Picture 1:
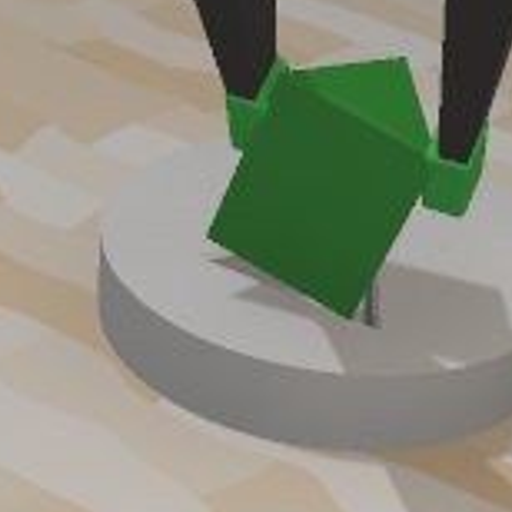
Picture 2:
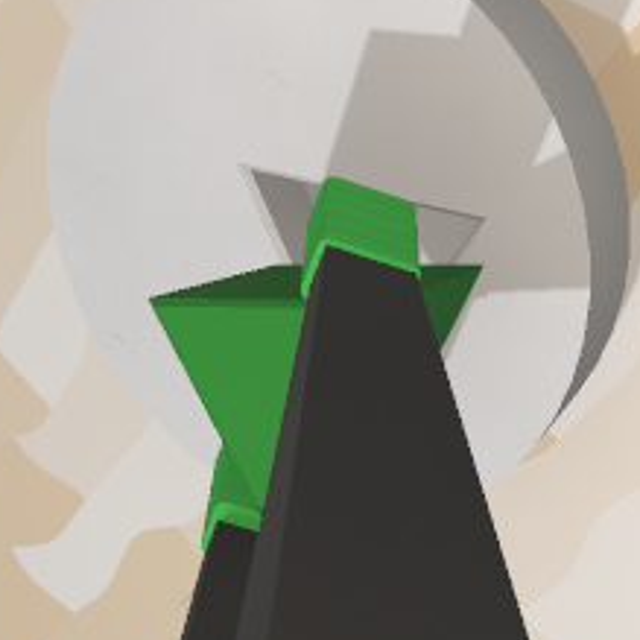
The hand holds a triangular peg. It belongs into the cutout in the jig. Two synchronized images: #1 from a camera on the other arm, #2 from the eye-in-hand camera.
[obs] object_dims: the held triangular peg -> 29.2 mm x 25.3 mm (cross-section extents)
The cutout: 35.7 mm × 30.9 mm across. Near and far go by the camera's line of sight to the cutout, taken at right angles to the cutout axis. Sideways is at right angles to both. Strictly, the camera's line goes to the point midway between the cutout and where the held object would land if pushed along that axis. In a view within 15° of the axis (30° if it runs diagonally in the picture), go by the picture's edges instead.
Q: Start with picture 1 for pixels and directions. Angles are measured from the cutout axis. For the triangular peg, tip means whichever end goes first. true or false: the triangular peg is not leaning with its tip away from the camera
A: false
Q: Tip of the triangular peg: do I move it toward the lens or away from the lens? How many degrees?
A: Toward the lens, 7°
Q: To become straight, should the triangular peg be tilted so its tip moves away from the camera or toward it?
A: It should be tilted so its tip moves toward the camera.
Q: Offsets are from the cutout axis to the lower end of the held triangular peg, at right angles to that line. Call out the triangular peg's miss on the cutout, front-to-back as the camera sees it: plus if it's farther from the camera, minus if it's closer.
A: -8 mm
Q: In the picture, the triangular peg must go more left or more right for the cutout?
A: More right
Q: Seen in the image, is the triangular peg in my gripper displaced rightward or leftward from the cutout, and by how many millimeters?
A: Leftward, 4 mm
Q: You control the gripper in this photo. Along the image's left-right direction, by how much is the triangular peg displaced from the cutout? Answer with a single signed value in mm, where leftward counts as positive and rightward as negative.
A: +4 mm
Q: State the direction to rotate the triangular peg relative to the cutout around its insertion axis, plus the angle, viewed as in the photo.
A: clockwise, 11°
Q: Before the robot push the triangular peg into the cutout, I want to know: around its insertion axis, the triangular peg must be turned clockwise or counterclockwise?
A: Clockwise
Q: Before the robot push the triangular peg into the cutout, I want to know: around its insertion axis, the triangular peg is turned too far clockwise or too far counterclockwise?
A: Too far counterclockwise
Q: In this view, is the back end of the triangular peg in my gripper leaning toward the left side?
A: No
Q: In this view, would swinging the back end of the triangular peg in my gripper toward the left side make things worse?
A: No
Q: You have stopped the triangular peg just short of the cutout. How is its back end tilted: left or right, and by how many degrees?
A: Right, 16°
